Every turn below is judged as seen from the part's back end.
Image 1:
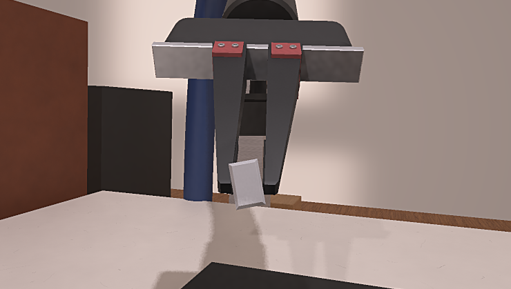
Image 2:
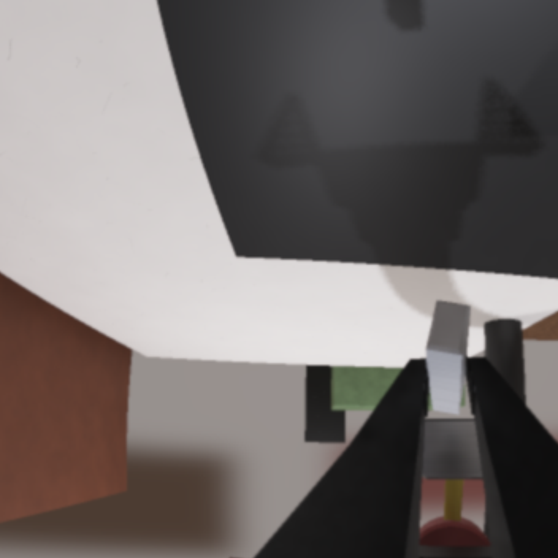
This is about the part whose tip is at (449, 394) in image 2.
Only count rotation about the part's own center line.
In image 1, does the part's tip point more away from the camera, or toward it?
Toward
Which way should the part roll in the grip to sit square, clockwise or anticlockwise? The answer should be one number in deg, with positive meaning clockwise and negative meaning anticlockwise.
-12
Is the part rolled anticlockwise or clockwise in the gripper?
Clockwise
